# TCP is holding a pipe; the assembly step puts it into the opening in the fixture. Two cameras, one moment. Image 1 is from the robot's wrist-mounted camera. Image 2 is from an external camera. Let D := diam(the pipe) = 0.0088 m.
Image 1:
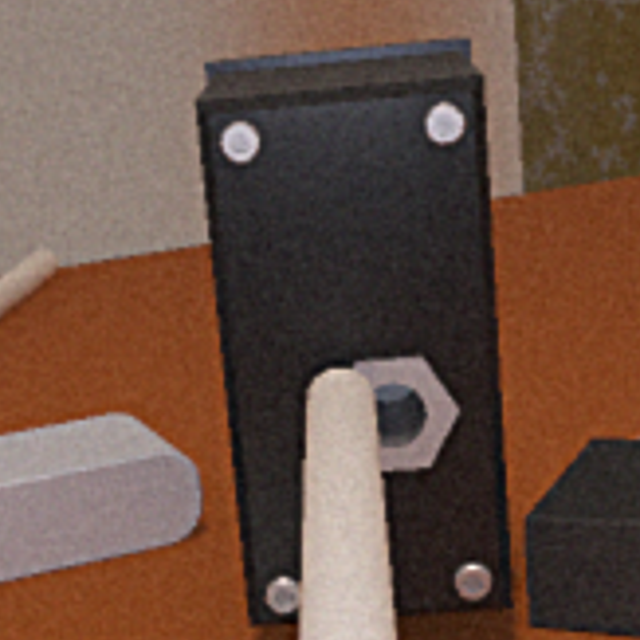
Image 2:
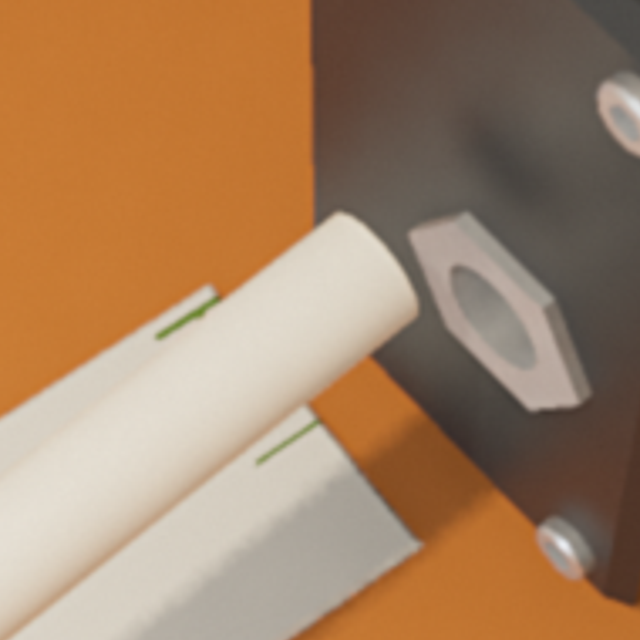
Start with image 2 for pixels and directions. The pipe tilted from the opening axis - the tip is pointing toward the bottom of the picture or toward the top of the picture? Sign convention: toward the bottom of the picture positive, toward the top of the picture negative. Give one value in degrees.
-0.8
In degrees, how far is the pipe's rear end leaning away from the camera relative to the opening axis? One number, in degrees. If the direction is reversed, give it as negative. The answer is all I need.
2.1
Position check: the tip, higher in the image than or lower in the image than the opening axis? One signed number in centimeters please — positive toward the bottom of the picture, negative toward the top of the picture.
-0.77
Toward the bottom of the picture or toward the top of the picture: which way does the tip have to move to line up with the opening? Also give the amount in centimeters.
down, 0.77 cm
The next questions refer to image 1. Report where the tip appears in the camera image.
(340, 400)
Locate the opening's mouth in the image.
(393, 415)
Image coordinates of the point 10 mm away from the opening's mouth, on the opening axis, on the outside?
(395, 437)
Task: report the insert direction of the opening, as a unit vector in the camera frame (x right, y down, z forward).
[0.04, -0.29, 0.96]
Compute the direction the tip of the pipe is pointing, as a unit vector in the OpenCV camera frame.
[0.04, -0.33, 0.94]
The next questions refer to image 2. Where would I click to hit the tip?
(375, 266)
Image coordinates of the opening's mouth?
(492, 317)
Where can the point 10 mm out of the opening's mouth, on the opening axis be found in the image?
(382, 403)
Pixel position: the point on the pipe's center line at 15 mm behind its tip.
(204, 400)
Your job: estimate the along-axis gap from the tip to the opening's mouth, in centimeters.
0.49 cm
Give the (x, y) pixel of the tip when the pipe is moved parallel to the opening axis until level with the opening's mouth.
(429, 224)
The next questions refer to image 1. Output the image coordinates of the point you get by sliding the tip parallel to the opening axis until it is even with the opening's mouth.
(340, 390)
